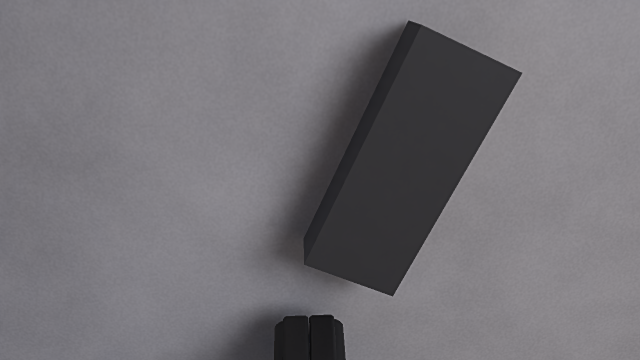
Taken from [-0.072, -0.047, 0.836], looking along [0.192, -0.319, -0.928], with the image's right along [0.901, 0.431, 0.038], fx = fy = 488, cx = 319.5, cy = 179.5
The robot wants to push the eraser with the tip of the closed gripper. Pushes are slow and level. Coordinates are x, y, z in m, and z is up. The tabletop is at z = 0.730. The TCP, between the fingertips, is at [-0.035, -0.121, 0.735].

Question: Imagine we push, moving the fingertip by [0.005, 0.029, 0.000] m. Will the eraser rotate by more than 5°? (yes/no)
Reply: yes
